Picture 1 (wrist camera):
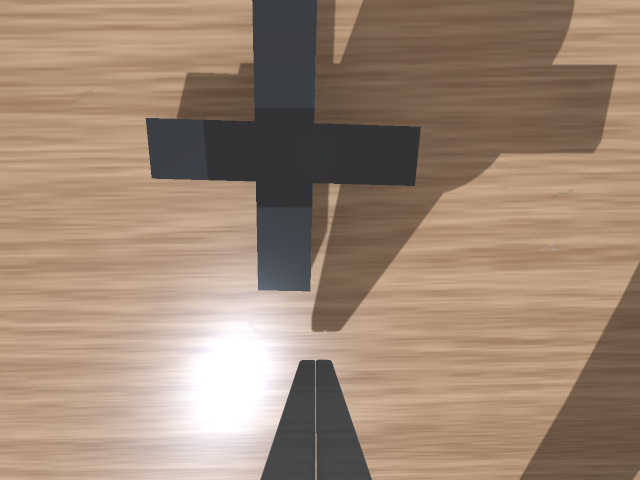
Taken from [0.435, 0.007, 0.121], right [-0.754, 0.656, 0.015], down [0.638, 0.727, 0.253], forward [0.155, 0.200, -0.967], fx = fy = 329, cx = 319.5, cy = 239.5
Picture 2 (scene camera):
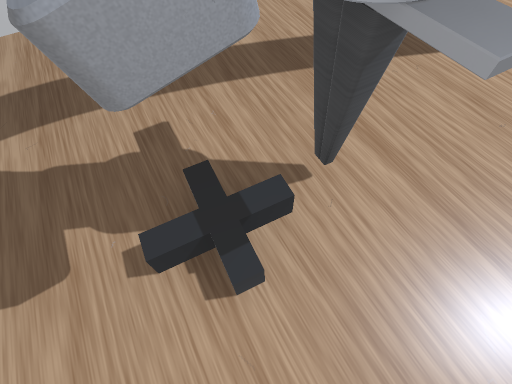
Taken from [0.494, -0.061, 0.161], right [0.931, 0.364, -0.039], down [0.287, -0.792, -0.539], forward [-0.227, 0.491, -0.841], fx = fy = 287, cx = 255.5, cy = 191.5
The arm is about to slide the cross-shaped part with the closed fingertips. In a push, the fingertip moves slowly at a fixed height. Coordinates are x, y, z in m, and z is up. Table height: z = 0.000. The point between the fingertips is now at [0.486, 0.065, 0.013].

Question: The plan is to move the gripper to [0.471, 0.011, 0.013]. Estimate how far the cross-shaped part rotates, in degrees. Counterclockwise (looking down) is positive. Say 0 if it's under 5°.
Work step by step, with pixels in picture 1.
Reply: The push goes from [315, 365] to [242, 234].
In picture 1, it goes mostly up.
The center of mass is at [287, 153].
The push's line passes left of the center of mass.
Pushing up, left of the center of mass, turns it clockwise.
Answer: -13

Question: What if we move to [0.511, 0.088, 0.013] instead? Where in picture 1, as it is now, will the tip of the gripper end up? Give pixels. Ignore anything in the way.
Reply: [305, 437]
